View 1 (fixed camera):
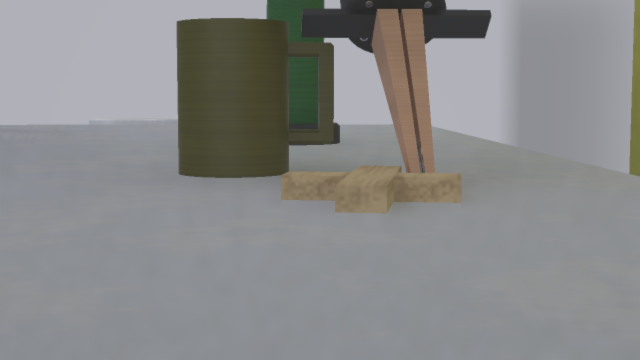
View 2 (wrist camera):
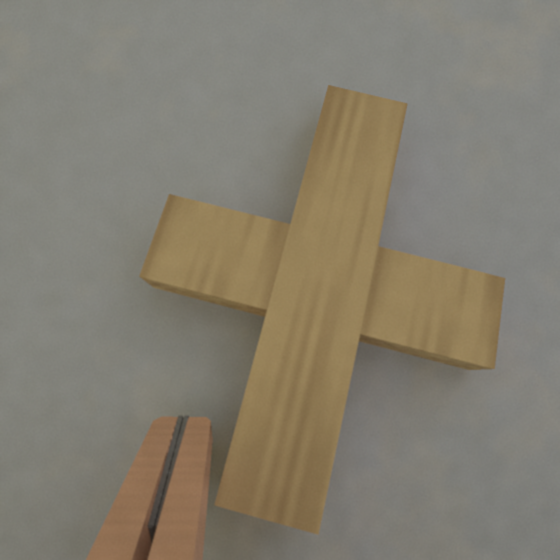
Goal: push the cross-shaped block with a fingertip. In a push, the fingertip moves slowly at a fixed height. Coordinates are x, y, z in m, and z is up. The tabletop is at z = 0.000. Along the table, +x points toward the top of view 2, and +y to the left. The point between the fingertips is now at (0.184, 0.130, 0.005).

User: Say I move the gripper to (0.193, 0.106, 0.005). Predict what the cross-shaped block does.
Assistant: It slides, and turns counterclockwise by about 20° (seen from above).

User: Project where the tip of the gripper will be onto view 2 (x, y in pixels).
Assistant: (293, 384)

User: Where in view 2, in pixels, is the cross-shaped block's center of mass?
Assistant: (321, 283)

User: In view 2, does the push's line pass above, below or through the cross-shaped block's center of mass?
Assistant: Below it

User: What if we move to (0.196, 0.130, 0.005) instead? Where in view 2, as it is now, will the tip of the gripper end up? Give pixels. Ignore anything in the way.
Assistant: (187, 372)
